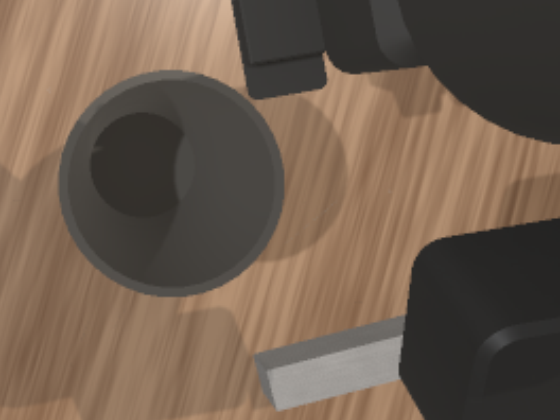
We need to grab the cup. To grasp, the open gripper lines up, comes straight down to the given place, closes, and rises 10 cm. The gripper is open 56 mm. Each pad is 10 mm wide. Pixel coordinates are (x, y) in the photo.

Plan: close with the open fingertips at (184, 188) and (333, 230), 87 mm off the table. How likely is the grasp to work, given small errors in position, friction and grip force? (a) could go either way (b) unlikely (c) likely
c
